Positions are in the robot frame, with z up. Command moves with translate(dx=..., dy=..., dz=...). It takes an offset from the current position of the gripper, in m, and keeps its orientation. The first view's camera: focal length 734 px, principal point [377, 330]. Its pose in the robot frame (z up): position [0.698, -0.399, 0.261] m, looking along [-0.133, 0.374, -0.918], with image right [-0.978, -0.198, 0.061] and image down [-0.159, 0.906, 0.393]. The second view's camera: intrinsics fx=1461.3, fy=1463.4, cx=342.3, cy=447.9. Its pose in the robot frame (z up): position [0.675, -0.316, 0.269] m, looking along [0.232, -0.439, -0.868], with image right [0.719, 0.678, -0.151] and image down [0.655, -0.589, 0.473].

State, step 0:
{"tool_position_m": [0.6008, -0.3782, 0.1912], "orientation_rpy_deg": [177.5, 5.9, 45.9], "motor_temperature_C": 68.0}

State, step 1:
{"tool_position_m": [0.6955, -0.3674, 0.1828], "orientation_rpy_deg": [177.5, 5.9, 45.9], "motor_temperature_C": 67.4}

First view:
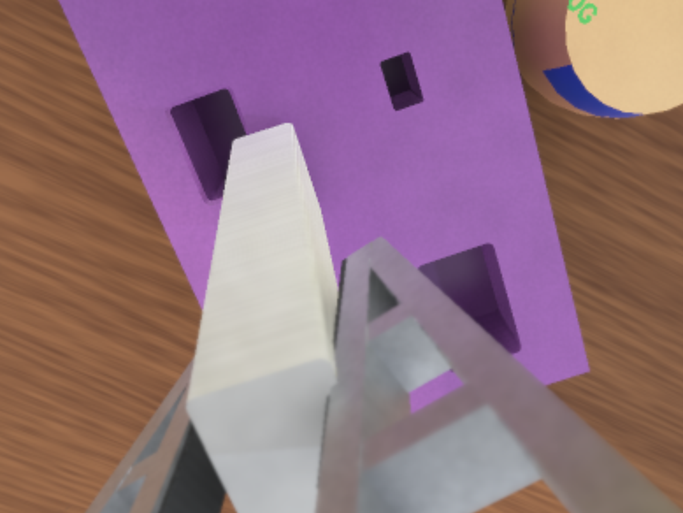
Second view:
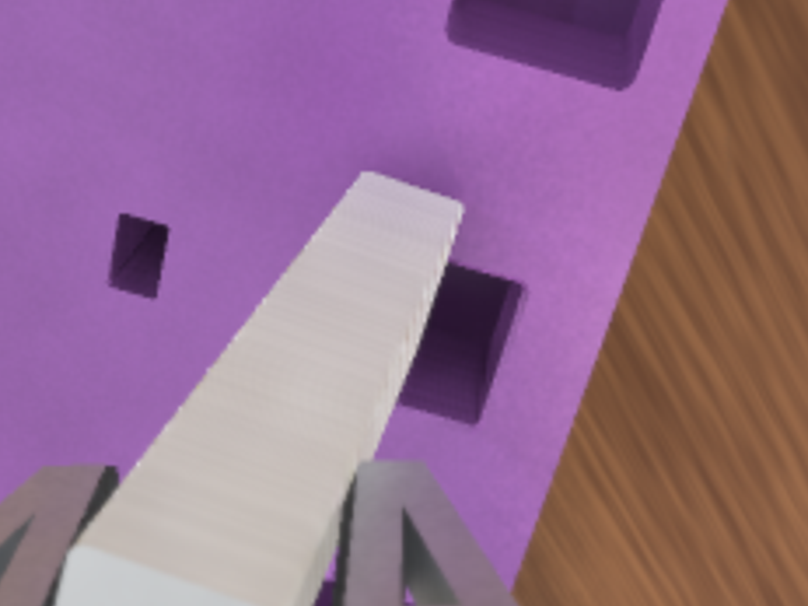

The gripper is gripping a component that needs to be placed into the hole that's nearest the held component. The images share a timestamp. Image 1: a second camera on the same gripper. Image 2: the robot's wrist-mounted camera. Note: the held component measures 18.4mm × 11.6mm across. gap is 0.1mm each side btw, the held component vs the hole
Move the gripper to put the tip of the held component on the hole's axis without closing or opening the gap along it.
translate(dx=0.0121, dy=-0.0030, dz=0.0000)
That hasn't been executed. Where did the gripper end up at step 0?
[0.6008, -0.3782, 0.1912]
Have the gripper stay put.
translate(dx=0.0000, dy=0.0000, dz=0.0000)
